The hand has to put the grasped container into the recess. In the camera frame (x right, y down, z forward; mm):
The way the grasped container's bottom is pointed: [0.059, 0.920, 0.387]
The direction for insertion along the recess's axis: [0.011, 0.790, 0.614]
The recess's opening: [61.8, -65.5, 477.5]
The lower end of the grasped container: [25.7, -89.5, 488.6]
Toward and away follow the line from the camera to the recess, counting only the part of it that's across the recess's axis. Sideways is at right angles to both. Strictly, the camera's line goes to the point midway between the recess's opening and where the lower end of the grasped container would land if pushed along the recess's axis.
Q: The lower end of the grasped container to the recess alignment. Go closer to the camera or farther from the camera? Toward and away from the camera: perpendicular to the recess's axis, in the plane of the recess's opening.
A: Closer
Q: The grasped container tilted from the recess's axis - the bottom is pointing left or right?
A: Right
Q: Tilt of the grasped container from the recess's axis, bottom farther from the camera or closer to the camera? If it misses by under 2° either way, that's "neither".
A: Closer
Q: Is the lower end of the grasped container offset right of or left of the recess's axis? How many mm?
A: Left, 38.1 mm
